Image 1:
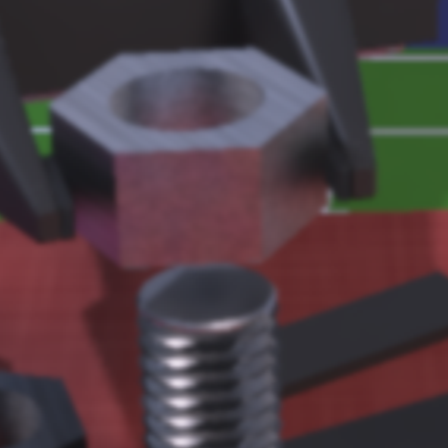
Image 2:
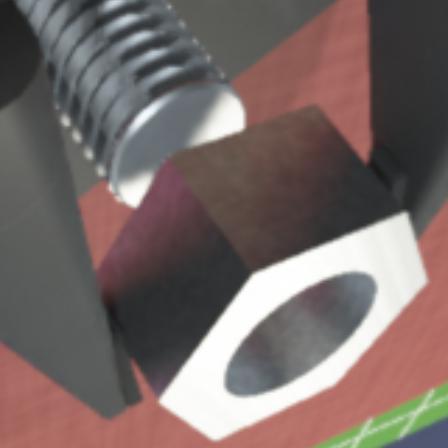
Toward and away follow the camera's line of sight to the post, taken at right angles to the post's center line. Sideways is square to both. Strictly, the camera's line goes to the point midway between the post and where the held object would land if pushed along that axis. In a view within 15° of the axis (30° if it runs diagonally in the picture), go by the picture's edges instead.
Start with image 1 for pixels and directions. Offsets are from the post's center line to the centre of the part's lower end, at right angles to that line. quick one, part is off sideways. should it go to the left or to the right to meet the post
to the right

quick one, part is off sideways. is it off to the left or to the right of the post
to the left
